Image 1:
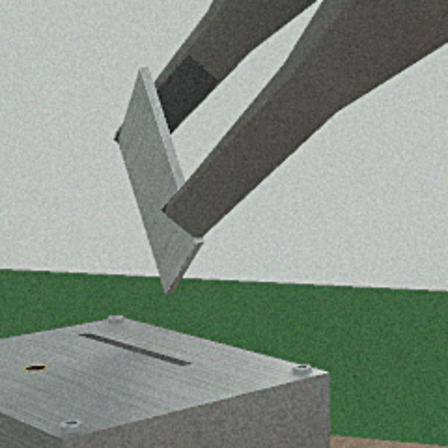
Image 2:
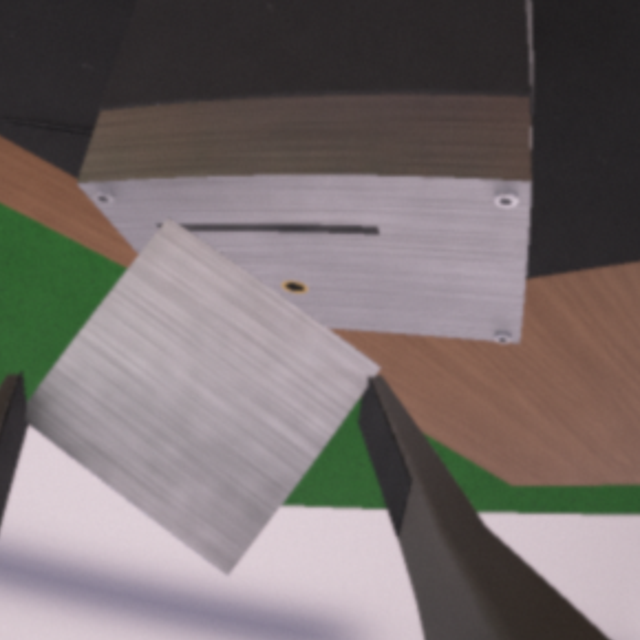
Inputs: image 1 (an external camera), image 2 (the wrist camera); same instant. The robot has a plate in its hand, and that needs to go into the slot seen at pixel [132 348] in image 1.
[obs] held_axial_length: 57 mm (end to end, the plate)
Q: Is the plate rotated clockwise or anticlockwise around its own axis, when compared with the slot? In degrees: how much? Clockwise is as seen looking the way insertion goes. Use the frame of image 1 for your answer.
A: 22° clockwise

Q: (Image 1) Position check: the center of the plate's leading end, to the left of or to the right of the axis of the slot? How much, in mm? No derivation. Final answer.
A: 17.2 mm right

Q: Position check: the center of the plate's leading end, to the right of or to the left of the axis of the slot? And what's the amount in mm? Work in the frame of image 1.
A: 17.2 mm right

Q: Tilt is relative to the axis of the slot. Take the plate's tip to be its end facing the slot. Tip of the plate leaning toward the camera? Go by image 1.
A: Yes

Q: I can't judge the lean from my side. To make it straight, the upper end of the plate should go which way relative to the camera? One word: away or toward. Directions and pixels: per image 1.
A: toward

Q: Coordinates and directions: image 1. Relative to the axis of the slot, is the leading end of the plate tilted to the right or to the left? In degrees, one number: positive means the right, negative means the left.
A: 14
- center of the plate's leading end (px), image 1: [183, 270]
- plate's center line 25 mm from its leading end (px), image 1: [160, 197]
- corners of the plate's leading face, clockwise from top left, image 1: [195, 244], [204, 242], [173, 292], [165, 294]
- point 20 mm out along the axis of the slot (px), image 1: [129, 286]
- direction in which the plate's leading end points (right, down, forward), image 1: [0.31, 0.94, -0.16]
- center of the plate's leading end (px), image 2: [273, 291]
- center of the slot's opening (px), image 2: [263, 227]
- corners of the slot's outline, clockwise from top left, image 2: [155, 223], [377, 226], [380, 235], [161, 231]
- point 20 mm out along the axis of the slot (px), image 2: [249, 296]
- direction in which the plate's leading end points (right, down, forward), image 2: [0.60, -0.80, 0.03]
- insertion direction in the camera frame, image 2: [0.21, -0.95, 0.23]
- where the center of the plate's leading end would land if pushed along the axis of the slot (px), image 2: [290, 199]
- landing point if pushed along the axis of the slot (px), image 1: [186, 346]

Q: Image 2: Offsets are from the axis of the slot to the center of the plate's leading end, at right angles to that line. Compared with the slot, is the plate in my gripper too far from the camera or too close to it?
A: It's too close to the camera.
